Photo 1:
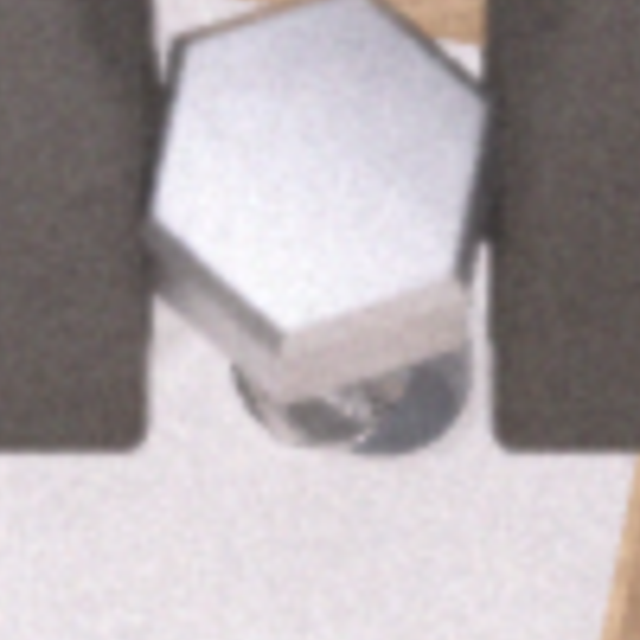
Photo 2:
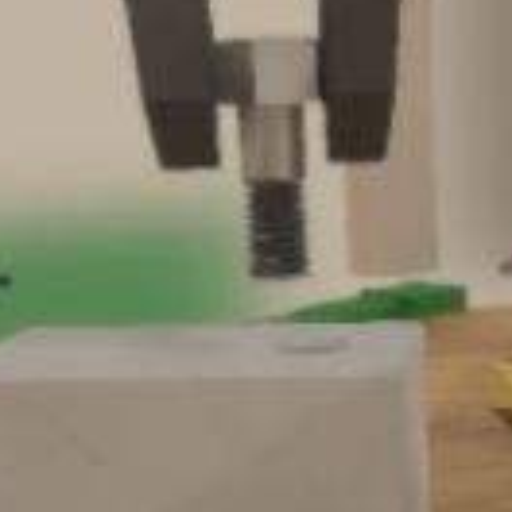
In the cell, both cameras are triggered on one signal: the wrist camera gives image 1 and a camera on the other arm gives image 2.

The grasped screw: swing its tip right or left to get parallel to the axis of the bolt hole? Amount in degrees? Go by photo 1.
0 deg
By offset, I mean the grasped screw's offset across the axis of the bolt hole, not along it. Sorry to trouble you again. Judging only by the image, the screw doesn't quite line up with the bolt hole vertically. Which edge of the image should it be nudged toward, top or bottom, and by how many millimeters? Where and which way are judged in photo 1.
Top, 2.9 mm
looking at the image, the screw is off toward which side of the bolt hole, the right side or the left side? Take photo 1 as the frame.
the left side
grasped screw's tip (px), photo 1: (319, 366)
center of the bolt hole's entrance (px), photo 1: (382, 359)
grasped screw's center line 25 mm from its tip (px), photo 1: (319, 183)
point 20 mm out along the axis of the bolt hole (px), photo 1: (392, 227)
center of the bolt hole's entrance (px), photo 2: (308, 345)
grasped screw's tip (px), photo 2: (280, 276)
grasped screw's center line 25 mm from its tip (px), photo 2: (267, 62)
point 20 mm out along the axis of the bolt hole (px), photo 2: (299, 183)
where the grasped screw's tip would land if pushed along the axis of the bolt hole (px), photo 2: (284, 351)
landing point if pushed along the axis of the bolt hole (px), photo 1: (319, 418)
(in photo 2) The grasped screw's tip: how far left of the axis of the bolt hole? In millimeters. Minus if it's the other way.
3.0
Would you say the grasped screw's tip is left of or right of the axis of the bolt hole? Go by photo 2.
left
